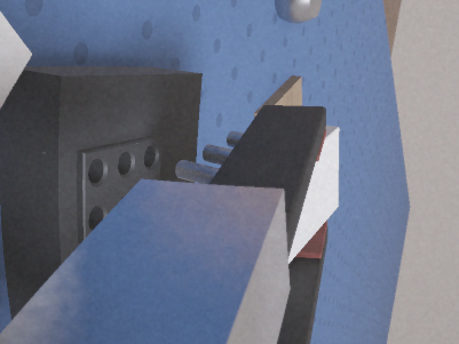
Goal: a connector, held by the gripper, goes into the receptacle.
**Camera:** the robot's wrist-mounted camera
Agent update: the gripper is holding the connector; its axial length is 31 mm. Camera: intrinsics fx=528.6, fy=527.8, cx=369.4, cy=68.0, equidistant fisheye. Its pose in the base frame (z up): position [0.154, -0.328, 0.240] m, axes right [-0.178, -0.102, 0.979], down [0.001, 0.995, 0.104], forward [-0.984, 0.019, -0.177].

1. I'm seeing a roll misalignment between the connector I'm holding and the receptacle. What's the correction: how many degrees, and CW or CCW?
13.1° CW
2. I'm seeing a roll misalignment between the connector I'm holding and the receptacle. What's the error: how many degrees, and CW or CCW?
13.1° CCW
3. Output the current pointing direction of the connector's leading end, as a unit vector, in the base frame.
[-0.13, 0.00, -0.99]
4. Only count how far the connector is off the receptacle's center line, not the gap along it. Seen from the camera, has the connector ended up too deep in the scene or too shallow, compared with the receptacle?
Too deep
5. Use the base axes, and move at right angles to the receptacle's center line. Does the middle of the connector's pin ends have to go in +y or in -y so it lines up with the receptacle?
+y
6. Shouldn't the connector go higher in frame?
No
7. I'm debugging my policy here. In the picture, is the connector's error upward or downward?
Upward
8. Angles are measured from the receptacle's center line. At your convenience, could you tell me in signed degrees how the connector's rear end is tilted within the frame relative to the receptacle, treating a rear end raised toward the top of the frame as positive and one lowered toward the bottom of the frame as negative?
-2.4°
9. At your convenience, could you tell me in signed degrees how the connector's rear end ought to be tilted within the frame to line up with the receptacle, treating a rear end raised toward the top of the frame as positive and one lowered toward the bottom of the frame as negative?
+2.4°
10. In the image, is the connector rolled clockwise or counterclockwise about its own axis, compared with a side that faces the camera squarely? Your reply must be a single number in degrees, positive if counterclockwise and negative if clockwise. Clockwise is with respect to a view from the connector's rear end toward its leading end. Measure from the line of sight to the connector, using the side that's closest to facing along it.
+29.9
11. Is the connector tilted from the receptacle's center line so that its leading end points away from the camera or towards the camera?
Away
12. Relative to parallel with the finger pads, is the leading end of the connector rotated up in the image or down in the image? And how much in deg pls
Up, 1.0°
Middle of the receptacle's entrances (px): (126, 186)
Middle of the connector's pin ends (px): (209, 172)
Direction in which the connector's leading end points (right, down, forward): [-0.95, -0.11, 0.30]
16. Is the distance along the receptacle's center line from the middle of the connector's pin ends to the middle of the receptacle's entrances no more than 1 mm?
No
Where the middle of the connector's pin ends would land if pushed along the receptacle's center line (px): (161, 163)
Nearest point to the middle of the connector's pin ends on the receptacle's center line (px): (176, 198)
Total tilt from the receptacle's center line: 7.5°
